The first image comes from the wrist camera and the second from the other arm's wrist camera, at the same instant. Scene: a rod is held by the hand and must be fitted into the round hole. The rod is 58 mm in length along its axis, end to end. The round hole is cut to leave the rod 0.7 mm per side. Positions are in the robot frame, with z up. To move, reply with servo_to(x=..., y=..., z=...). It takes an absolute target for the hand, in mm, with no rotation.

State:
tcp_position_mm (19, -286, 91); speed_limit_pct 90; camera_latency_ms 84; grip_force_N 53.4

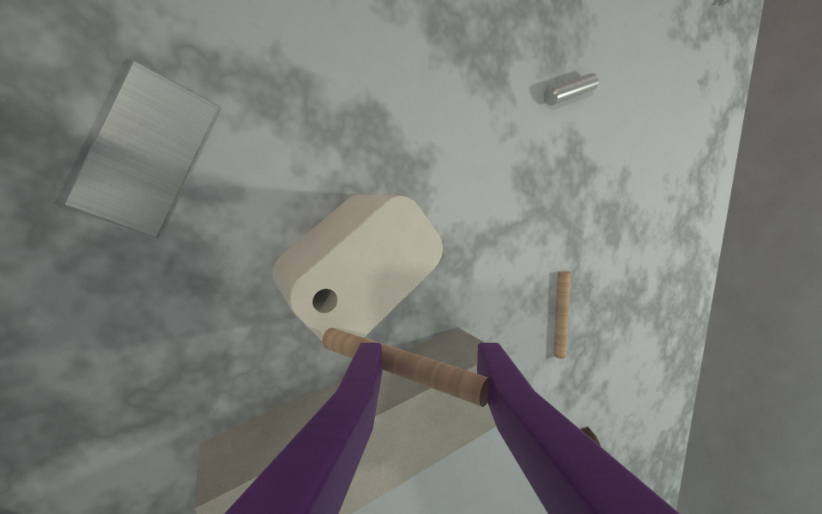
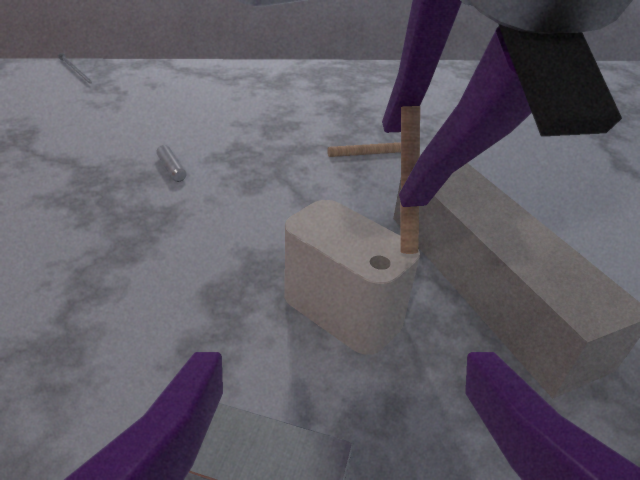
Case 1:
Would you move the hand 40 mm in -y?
servo_to(x=19, y=-326, z=91)
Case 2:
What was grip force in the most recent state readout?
53.4 N
